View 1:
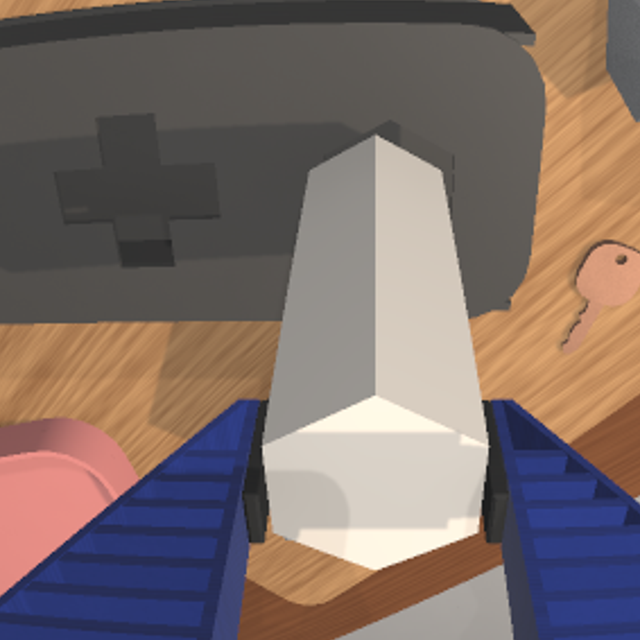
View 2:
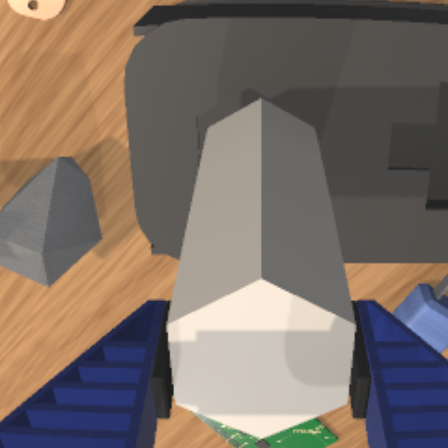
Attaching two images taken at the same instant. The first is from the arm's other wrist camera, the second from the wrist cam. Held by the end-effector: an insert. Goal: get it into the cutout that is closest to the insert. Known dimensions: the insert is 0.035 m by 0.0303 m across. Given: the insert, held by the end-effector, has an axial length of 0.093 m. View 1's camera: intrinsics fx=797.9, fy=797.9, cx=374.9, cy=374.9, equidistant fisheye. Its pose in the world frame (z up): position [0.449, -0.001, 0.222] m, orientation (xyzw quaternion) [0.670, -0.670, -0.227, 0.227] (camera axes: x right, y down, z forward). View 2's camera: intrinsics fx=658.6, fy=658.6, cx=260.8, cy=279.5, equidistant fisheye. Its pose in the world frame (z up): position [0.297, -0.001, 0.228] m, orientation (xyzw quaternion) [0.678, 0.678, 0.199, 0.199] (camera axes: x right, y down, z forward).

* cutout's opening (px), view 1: (389, 188)
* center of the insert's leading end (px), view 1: (375, 204)
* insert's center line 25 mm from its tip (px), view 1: (375, 255)
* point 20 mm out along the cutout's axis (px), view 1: (390, 225)
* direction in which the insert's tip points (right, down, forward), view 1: [0.00, -0.61, 0.79]
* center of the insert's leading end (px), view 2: (261, 155)
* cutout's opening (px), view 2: (249, 144)
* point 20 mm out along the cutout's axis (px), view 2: (248, 171)
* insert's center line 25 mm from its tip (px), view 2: (261, 192)
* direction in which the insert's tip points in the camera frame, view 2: [0.00, -0.54, 0.84]
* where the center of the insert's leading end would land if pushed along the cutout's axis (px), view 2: (261, 144)
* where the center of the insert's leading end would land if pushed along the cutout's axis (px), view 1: (375, 188)

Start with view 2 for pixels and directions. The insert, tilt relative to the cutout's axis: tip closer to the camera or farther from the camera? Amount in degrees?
0°

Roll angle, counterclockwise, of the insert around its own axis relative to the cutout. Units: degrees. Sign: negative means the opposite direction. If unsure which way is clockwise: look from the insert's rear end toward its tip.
0

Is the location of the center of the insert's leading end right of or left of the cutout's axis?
right

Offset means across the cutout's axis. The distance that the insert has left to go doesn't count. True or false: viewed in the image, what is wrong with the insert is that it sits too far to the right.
True
